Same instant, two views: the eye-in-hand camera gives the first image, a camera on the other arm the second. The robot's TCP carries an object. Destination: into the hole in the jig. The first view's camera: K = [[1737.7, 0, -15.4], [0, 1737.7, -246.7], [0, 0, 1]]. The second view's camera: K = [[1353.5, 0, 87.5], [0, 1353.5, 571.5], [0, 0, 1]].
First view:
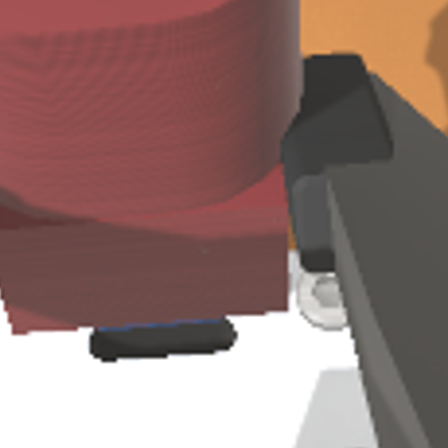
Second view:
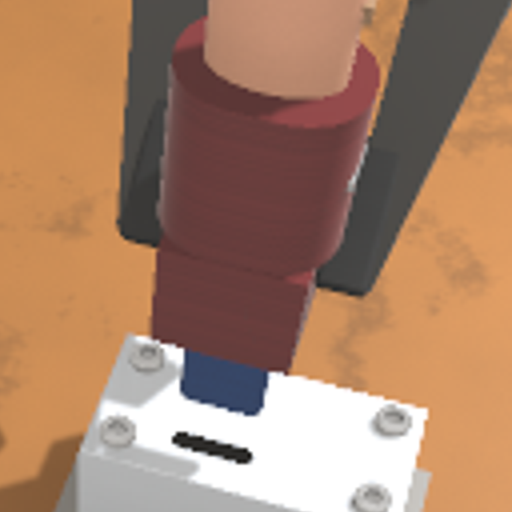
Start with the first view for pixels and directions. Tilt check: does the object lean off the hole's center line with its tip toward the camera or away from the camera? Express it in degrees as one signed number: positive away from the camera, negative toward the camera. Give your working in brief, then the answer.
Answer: If it were straight, the object would be seen about 23° from end-on
It's seen about 23° from end-on
Its back end leans 23 - 23 = 0°
So: 0
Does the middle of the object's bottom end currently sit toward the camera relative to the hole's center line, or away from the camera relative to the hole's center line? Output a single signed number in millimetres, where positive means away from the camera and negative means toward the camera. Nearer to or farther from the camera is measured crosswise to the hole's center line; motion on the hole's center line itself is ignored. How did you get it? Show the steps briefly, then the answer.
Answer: The first view: tip at [157, 308], hole at [162, 339]
The second view: tip at [220, 401], hole at [212, 448]
Let g be the gap along the axis, d the offset away from the first view's camera, and s the offset to the right in the first view
s ≈ 0.0 mm
In the first view it looks 2.8 mm out along the axis: 0.37 g + 0.93 d = 2.8
In the second view it looks 8.1 mm out along the axis: 0.61 g - 0.79 d + 0.07 s = 8.1
Solving: g = 11.3 mm, d = -1.5 mm
So: -1.5
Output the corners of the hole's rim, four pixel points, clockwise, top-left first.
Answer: [87, 327], [234, 315], [238, 351], [89, 363]
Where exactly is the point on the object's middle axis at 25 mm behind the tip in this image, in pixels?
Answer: [137, 188]
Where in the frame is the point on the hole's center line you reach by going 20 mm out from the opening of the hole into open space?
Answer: [148, 253]
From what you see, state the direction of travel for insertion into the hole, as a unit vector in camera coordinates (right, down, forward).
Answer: [0.14, 0.64, 0.75]
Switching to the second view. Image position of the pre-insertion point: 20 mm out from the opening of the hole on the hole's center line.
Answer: [224, 374]
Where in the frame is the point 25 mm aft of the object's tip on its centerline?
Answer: [237, 298]
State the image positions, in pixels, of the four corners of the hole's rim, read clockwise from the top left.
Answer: [175, 429], [255, 450], [249, 466], [170, 445]
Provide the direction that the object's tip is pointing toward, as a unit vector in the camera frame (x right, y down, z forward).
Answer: [-0.02, 0.53, 0.85]
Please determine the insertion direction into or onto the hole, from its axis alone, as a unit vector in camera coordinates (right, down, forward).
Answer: [-0.02, 0.53, 0.85]
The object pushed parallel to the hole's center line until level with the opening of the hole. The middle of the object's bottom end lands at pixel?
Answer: [214, 441]
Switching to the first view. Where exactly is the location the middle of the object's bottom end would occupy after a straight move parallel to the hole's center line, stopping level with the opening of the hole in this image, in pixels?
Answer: [164, 354]
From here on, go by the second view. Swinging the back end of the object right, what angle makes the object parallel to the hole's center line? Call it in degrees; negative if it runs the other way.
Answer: 0
